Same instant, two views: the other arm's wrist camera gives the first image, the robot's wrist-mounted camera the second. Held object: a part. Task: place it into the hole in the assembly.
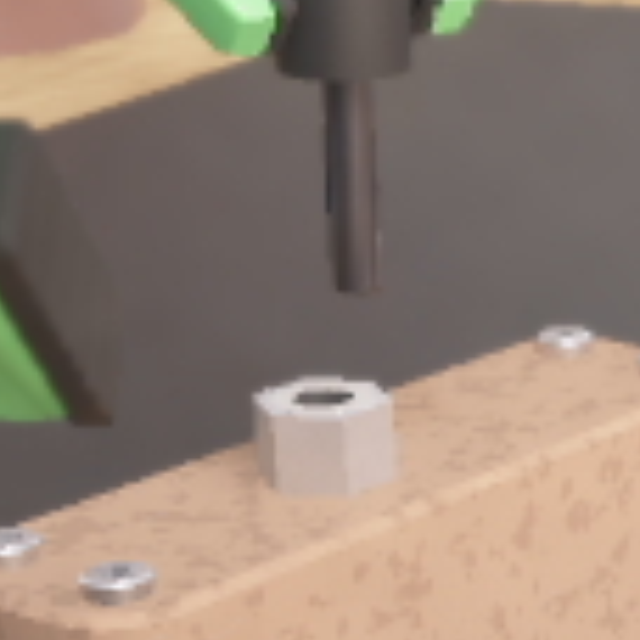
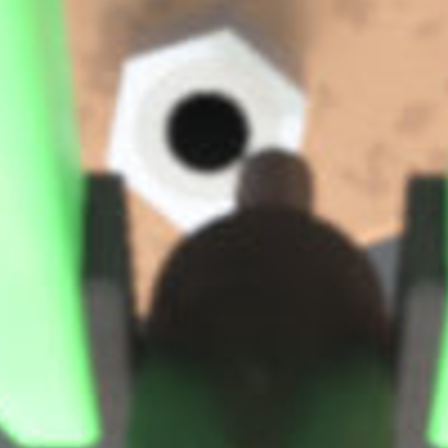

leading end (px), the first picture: (357, 290)
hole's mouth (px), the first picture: (322, 398)
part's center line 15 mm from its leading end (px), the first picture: (346, 103)
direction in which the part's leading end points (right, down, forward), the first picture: [-0.03, 0.91, 0.41]
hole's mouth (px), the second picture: (207, 132)
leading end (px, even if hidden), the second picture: (275, 180)
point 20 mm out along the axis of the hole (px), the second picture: (197, 251)
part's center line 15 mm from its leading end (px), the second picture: (269, 293)
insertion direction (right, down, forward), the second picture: [-0.02, -0.43, 0.90]
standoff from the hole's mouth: 8 mm
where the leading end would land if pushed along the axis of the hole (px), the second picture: (275, 134)
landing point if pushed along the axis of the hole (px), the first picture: (363, 390)
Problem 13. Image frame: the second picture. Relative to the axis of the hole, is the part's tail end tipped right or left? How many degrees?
1° left
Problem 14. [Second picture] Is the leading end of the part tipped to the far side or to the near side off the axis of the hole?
near side
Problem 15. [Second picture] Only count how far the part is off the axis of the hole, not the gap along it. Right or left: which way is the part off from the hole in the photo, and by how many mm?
Right, 4 mm
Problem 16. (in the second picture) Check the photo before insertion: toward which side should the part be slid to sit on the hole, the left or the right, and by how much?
The left, 4 mm
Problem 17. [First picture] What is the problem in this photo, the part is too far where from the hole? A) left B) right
B
